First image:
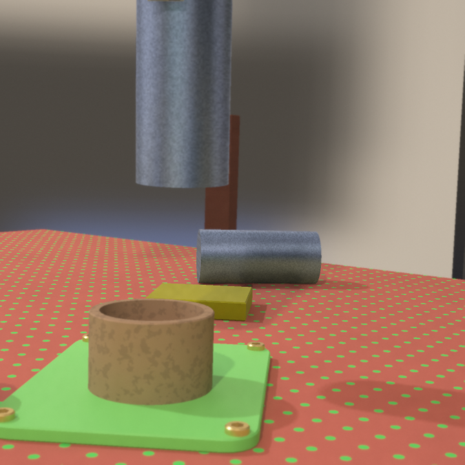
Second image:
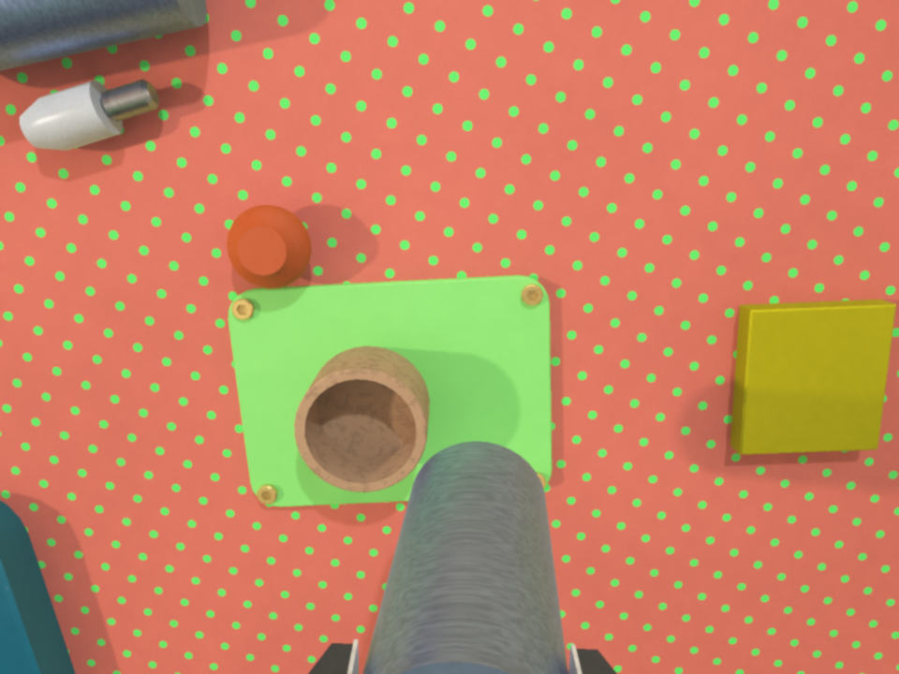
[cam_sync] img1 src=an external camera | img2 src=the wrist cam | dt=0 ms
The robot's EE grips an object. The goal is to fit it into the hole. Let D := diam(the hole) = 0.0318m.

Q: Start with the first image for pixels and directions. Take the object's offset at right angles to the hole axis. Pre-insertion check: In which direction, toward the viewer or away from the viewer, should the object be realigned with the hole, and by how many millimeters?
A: Toward the viewer, 30.7 mm
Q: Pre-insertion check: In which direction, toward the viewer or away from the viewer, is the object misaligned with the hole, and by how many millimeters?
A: Away from the viewer, 30.7 mm
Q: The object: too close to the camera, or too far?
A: Too far
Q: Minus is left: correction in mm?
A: -8.8 mm
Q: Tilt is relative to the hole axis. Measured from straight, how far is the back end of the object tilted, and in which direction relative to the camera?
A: 4°, toward the camera
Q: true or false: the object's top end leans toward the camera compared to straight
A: true
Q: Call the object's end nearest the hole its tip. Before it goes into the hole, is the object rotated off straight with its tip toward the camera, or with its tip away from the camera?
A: It's rotated with its tip away from the camera.
